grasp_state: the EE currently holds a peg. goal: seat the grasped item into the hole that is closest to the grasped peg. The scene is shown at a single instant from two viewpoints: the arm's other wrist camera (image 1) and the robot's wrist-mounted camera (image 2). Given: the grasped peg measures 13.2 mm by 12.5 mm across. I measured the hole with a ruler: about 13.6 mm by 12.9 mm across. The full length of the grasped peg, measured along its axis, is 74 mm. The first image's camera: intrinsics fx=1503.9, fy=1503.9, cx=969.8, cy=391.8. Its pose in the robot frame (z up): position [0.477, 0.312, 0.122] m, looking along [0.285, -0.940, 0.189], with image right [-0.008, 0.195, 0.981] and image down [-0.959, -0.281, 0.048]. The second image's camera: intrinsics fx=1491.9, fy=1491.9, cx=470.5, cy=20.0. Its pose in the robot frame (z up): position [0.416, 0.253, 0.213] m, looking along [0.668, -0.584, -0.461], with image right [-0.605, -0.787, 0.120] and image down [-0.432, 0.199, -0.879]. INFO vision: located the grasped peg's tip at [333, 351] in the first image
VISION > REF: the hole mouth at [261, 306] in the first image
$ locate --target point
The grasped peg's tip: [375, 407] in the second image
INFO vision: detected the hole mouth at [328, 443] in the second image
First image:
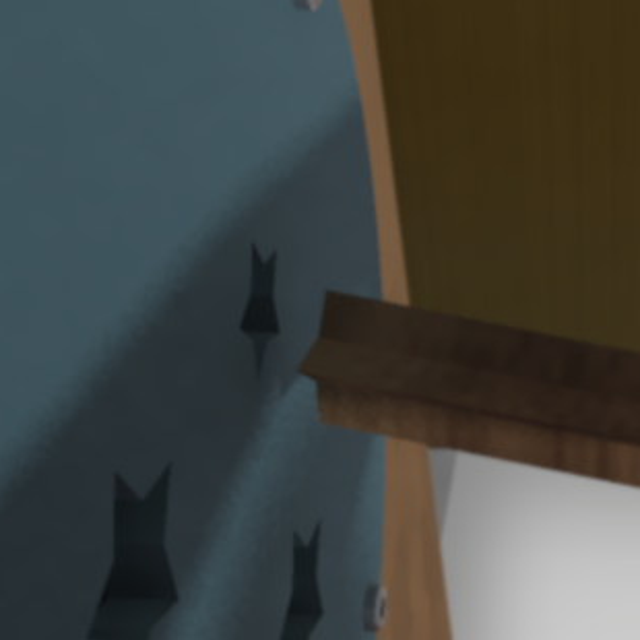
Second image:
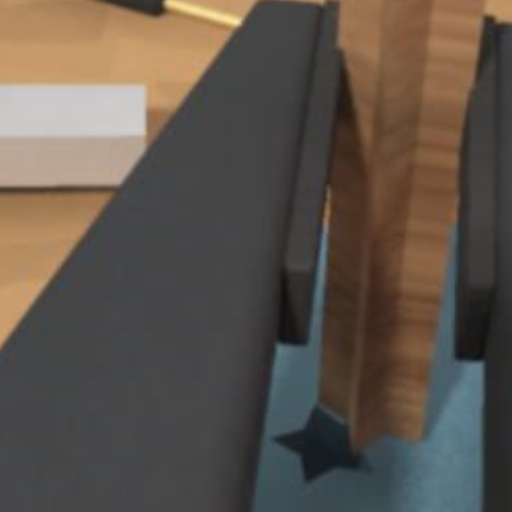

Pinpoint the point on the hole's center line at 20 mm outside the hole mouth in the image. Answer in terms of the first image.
[488, 319]
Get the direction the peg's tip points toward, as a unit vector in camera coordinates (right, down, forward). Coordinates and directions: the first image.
[-0.98, -0.20, 0.04]
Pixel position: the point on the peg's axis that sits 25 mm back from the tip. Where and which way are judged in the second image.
[388, 282]
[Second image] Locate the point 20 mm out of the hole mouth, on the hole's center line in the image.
[341, 313]
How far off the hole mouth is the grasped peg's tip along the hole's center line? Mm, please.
5.7 mm
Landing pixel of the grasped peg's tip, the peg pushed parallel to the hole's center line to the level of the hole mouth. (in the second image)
[371, 443]
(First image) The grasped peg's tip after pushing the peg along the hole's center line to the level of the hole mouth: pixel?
[270, 347]
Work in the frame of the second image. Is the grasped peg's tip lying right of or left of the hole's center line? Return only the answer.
Right
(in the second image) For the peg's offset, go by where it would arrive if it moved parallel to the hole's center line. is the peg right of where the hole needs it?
yes
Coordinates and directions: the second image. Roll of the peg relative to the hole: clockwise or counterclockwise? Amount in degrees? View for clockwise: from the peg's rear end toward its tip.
0 degrees
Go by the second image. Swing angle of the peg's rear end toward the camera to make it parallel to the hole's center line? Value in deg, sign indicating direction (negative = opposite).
-16
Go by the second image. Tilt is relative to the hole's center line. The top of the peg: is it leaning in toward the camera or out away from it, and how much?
In toward the camera, 16 degrees
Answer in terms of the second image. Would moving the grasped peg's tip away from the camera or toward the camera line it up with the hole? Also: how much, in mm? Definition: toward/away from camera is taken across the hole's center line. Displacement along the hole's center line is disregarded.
Toward, 0.8 mm
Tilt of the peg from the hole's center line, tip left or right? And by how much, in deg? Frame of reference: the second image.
Right, 1 degree
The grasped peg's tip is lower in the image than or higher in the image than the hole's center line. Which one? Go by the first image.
Lower
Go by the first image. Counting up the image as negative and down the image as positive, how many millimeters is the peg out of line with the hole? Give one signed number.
+3.8 mm
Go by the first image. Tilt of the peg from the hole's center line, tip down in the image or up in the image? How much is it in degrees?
Up, 8 degrees
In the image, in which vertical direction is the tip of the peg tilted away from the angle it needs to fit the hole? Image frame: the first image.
Up
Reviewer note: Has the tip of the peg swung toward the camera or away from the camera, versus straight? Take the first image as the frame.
The tip has swung 14° away from the camera.
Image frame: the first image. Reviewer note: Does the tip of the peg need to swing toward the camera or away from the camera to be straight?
The tip needs to swing 14° toward the camera.
